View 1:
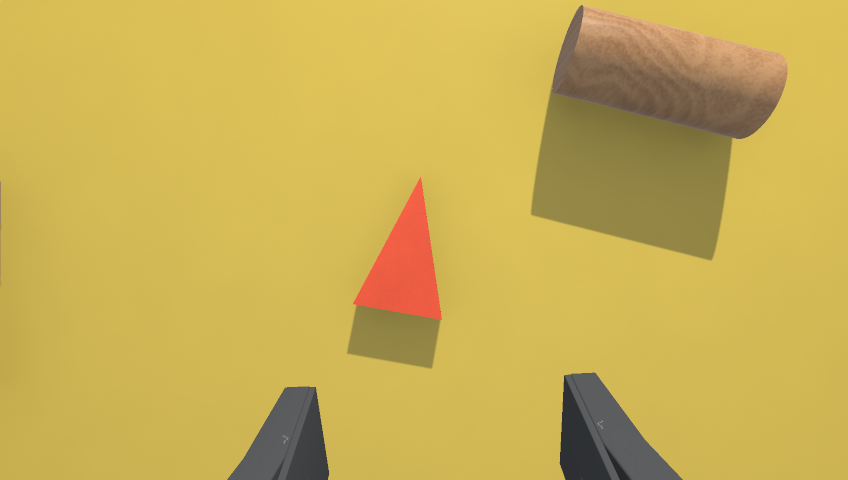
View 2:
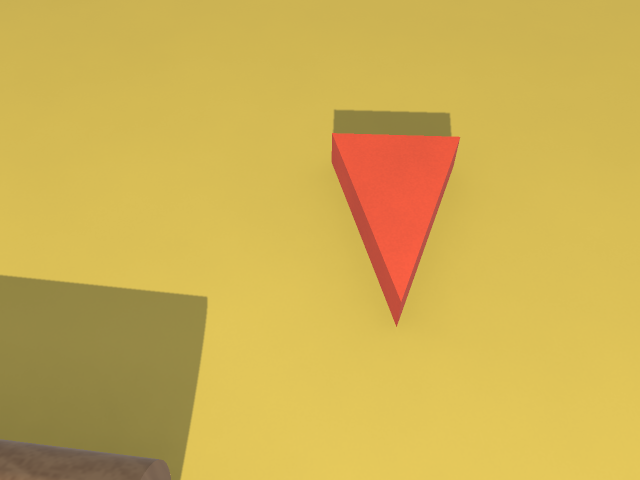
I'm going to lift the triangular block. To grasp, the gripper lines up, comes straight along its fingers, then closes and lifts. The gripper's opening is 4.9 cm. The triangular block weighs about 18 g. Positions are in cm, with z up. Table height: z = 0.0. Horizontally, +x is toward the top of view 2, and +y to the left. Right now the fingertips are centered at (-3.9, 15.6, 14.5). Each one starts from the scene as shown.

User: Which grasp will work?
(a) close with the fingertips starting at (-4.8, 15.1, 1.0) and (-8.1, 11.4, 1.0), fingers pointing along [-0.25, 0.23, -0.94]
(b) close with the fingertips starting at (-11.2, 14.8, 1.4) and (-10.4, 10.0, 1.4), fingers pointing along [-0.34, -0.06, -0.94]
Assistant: (b)
